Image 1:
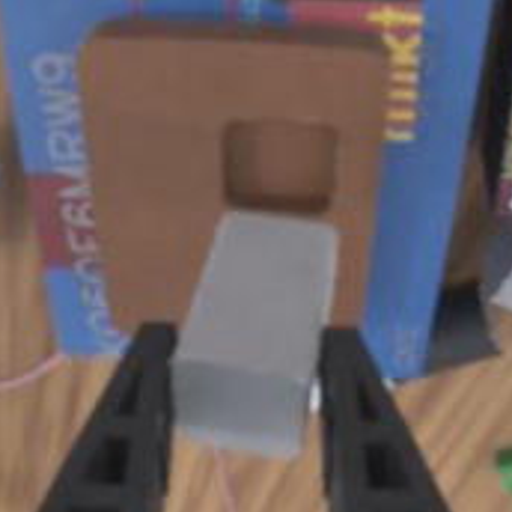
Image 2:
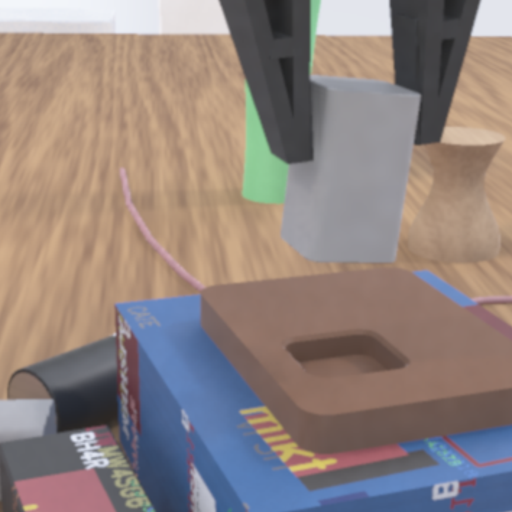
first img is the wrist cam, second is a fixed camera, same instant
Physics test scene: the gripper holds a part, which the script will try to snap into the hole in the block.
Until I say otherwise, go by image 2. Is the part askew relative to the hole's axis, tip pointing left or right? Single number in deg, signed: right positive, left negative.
-5

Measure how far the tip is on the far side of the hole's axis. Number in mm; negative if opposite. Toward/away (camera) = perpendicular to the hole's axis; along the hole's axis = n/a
3

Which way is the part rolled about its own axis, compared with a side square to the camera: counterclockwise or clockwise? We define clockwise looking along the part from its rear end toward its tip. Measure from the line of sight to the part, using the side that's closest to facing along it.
Counterclockwise

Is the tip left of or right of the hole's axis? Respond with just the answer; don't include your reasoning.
Left

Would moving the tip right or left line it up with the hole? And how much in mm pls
Right, 2 mm

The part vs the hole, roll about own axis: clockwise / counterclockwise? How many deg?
Clockwise, 1°

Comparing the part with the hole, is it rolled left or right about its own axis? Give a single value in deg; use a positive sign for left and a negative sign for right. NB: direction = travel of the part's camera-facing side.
1

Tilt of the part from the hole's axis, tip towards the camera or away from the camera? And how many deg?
Towards, 3°

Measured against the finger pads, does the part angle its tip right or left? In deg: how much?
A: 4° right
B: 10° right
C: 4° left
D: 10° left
D

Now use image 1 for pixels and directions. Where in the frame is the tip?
(278, 261)

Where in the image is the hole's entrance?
(280, 170)

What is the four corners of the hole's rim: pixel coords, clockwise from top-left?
(224, 119), (341, 126), (333, 217), (225, 210)

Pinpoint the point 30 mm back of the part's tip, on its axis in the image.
(241, 399)

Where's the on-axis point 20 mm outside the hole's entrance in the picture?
(272, 241)

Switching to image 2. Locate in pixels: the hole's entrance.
(344, 352)

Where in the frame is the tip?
(336, 249)

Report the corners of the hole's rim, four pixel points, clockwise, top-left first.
(280, 340), (369, 328), (411, 365), (317, 378)

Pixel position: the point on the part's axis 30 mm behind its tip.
(357, 96)

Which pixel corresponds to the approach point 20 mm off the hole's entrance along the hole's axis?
(348, 258)

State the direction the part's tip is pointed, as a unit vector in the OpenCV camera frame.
[-0.12, 0.94, 0.32]

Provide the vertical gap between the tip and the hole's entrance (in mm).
21 mm

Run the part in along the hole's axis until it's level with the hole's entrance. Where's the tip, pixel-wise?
(332, 346)

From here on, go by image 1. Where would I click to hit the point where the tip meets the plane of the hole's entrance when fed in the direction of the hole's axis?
(286, 186)

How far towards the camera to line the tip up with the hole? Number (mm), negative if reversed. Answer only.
3

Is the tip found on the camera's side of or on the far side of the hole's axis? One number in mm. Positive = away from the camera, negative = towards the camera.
3
